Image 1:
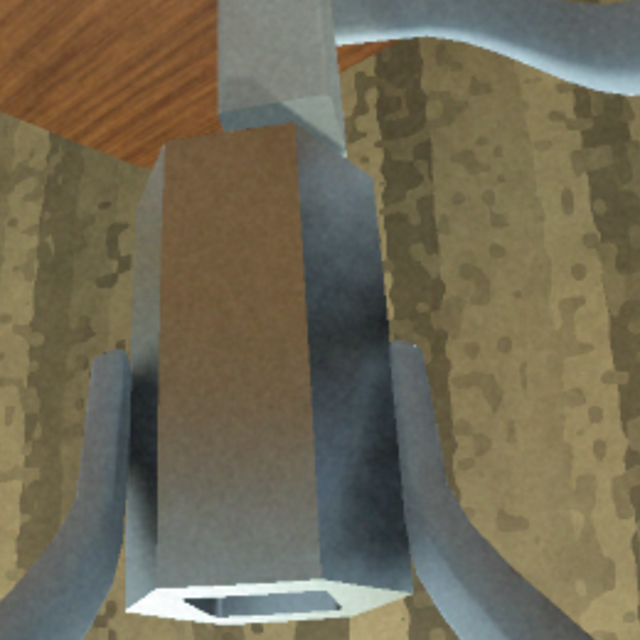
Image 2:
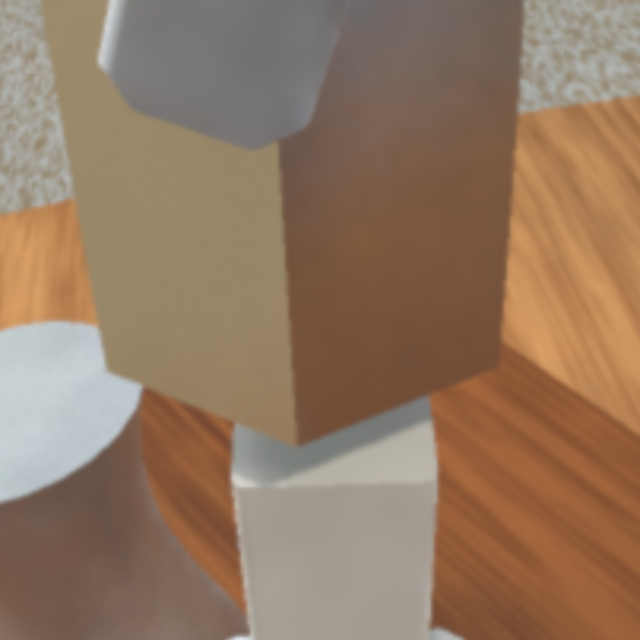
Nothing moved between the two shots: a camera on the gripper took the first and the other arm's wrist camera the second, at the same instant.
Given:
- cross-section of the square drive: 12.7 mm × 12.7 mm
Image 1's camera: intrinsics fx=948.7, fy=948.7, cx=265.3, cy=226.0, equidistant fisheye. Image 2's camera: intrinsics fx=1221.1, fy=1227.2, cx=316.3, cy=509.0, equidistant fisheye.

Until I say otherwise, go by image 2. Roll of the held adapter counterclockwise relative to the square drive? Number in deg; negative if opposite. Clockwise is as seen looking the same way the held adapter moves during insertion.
-2
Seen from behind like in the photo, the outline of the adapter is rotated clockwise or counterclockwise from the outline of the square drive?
clockwise
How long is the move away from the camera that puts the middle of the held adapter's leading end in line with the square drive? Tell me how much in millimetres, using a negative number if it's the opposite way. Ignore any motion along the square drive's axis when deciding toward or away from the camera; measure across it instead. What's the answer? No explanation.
-4
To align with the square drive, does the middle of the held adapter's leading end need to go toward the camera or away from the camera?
toward
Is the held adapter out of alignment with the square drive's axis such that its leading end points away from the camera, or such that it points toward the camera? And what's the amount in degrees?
0°
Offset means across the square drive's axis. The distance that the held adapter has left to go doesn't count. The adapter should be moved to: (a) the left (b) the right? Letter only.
b
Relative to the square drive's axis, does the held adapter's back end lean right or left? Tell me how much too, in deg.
0°
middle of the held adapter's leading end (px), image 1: (252, 191)
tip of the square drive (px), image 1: (284, 137)
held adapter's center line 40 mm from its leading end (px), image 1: (263, 547)
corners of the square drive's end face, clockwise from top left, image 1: (216, 113), (330, 93), (348, 159), (244, 176)
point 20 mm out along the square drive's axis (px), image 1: (293, 293)
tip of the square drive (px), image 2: (332, 414)
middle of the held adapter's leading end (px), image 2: (305, 303)
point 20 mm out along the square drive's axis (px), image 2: (322, 140)
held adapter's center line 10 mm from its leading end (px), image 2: (298, 168)
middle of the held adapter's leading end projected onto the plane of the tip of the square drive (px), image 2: (308, 371)
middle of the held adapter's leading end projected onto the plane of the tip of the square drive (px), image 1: (250, 150)
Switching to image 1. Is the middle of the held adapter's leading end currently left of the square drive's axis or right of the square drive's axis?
left
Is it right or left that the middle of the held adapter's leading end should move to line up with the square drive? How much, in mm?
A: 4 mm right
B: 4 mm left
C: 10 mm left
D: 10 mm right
A
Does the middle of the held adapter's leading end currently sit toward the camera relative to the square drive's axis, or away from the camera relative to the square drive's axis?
away
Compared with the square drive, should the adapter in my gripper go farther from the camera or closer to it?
It should go closer to the camera.
